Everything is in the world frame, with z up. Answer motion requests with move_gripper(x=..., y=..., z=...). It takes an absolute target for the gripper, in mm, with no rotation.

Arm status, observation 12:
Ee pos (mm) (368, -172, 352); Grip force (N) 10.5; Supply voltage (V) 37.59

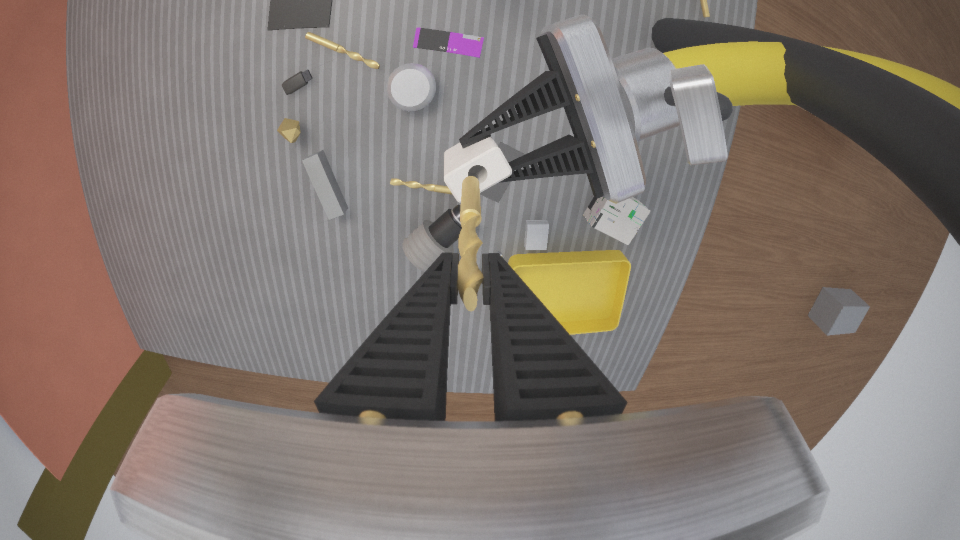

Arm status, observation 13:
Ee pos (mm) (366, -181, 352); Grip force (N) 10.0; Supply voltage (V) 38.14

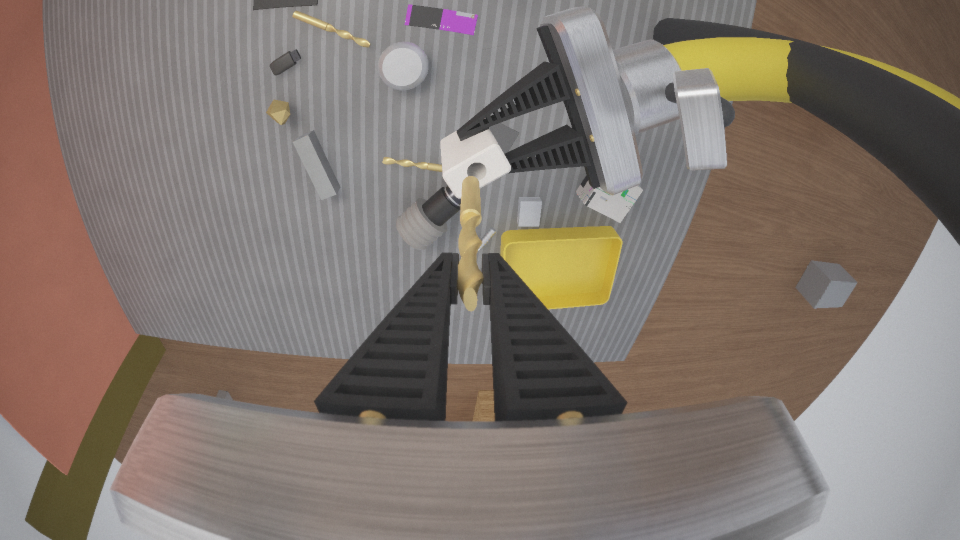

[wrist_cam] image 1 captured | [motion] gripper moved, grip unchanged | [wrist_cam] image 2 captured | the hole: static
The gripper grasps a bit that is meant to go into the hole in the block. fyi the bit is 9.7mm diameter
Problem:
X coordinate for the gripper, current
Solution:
366

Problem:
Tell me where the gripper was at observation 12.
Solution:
(368, -172, 352)

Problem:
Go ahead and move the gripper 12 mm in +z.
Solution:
move_gripper(x=366, y=-181, z=364)
